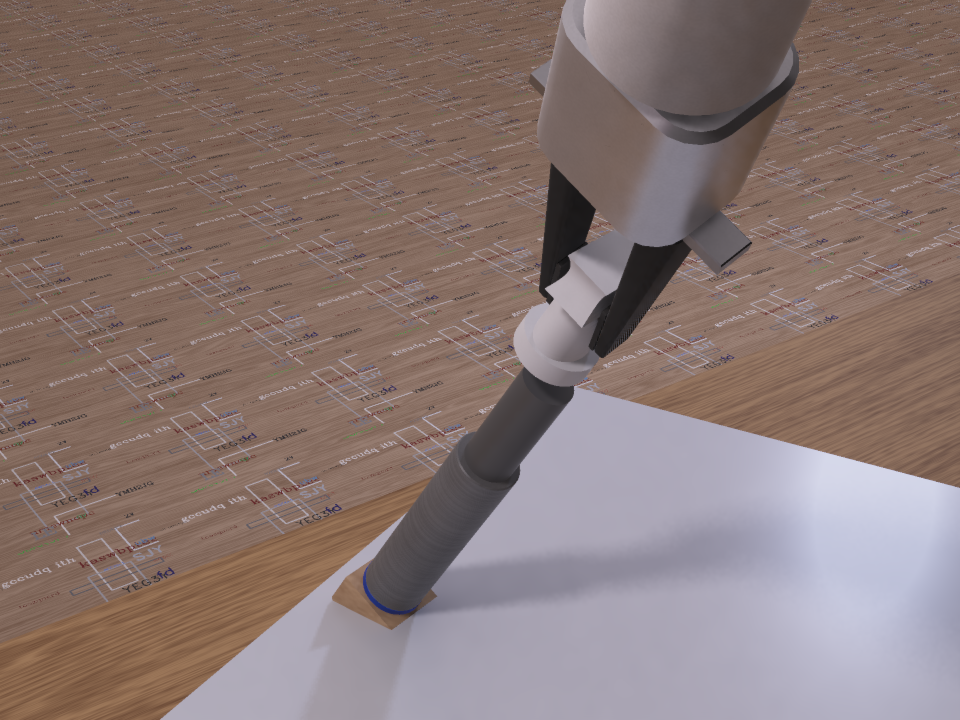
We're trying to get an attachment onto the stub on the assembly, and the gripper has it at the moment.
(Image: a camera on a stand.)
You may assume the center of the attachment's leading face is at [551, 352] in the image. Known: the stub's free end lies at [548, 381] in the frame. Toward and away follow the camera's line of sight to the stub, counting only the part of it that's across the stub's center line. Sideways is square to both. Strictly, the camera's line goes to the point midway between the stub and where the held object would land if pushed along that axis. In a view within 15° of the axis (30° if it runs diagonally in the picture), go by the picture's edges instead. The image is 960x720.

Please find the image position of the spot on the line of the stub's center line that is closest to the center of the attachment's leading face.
[561, 364]
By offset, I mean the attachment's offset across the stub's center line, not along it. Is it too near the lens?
No
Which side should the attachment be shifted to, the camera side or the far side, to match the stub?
The camera side, 2 mm.
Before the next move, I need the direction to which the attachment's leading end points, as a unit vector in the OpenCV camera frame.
[-0.40, 0.58, 0.71]
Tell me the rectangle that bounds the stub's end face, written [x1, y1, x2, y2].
[522, 358, 574, 405]
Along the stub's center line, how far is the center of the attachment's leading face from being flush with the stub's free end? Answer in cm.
1.1 cm
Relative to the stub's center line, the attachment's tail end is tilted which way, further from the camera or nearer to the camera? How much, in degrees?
nearer, 1°
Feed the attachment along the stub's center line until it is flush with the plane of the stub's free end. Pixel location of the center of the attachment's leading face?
[538, 369]
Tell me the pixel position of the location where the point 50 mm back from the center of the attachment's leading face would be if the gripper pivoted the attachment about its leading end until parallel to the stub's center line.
[612, 270]
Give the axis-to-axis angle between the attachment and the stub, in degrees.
1°
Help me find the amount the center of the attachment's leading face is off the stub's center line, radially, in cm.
0.6 cm
